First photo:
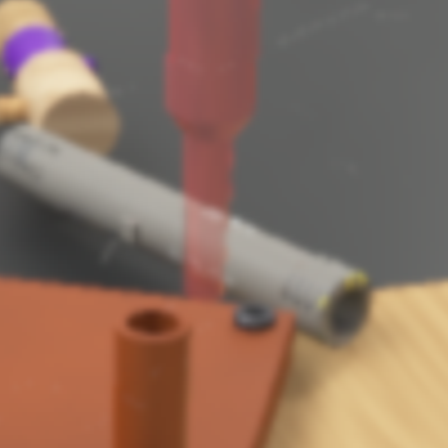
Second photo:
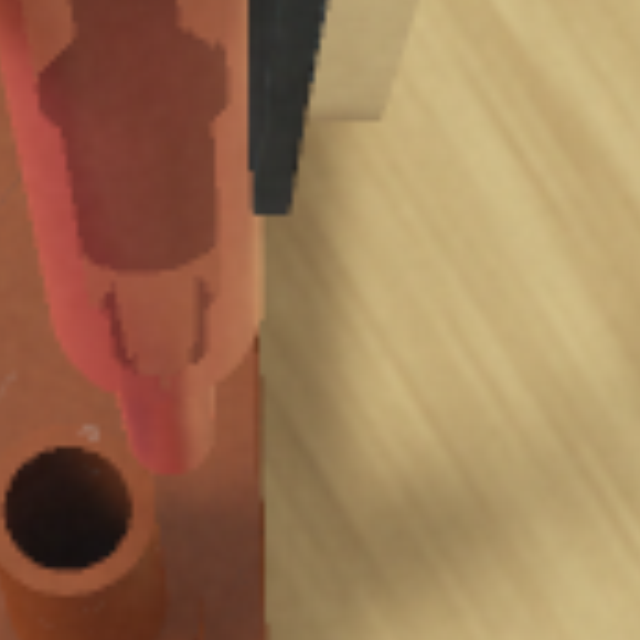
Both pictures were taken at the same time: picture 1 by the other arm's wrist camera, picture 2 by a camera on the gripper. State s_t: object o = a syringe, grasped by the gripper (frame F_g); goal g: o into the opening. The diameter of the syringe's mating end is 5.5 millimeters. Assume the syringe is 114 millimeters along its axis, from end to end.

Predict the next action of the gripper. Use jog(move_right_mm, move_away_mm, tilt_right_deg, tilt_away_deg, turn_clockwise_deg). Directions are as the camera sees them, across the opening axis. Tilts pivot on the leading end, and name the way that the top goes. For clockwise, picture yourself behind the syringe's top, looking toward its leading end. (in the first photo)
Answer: jog(-5.9, -2.1, 0, 0, 0)
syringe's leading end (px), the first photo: (204, 293)
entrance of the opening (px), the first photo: (152, 322)
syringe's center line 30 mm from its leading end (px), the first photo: (213, 51)
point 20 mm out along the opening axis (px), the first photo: (156, 164)
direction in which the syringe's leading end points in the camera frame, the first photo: [-0.05, 0.88, 0.47]
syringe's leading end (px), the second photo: (170, 434)
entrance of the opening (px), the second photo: (67, 508)
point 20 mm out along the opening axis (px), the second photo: (44, 404)
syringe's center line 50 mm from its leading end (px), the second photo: (133, 93)
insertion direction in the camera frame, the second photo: [0.05, 0.31, 0.95]
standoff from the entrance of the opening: 2.9 mm
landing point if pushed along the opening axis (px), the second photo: (172, 449)
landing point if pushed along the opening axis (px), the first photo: (203, 315)

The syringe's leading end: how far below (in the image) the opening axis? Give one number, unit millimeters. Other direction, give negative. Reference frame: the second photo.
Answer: -3.1

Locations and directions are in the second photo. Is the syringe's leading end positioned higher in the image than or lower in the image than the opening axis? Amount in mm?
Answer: higher, 3.1 mm
